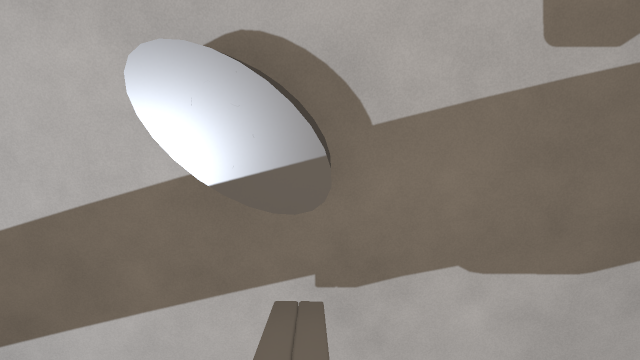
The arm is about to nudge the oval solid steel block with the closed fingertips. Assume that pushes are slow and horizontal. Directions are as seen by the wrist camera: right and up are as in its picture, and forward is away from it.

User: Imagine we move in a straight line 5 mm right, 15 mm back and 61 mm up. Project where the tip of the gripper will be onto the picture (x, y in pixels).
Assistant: (311, 152)

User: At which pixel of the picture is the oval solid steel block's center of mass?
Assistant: (242, 127)

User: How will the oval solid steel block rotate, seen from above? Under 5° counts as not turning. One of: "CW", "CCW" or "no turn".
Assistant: CCW
